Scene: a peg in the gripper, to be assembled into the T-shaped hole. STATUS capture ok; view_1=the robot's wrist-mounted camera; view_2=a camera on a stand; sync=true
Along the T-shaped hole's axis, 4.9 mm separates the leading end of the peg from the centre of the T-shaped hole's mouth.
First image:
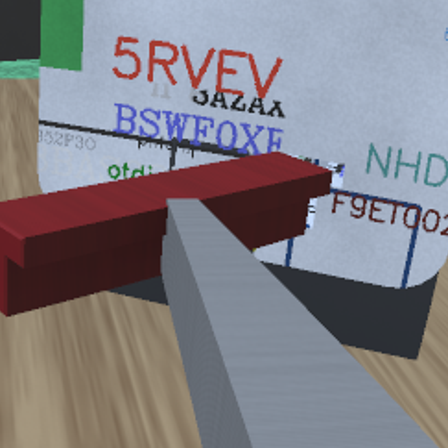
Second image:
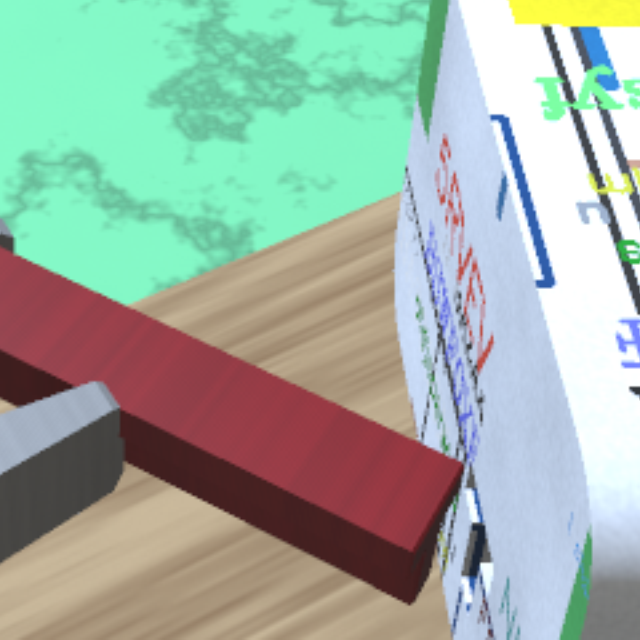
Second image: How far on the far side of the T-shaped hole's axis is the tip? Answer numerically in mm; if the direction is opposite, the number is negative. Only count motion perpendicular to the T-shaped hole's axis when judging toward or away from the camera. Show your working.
The second image: tip at x=431, y=550, T-shaped hole at x=473, y=555
The first image: tip at x=301, y=195, T-shaped hole at x=304, y=192
Let g be the gap along the axis, d the offset away from the second image's camera, and s the offset downward in the second image
s ≈ -0.6 mm
In the second image it looks 4.6 mm out along the axis: 0.98 g + 0.2 d = 4.6
In the first image it looks 0.8 mm out along the axis: 0.35 g + 0.88 d + 0.32 s = 0.8
Solving: g = 4.9 mm, d = -0.8 mm
Answer: -0.8
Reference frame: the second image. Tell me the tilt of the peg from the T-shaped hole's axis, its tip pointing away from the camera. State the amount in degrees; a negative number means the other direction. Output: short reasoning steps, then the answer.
If it were straight, the peg would be seen about 79° from end-on
It's seen about 98° from end-on
Its tail end leans 98 - 79 = 19° away from the camera, so its tip points towards the camera
Answer: -19
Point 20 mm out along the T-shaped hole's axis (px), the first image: x=287, y=227
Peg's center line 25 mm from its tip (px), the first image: x=210, y=217
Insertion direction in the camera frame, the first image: [0.43, -0.33, 0.84]
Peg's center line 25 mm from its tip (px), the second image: x=235, y=454
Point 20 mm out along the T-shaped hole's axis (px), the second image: x=296, y=556
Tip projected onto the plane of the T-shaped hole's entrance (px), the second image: x=474, y=550
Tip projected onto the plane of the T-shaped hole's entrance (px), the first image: x=305, y=188
